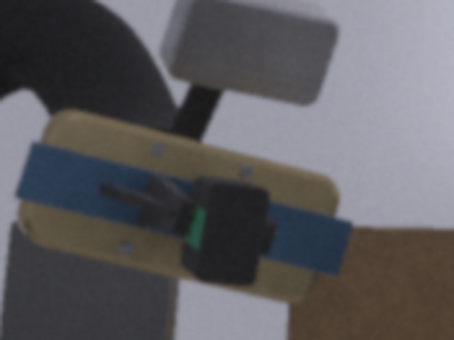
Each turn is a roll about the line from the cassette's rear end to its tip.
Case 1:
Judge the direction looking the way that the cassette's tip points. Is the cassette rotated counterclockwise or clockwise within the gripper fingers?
Clockwise
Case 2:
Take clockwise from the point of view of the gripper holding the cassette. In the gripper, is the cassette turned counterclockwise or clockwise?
Clockwise
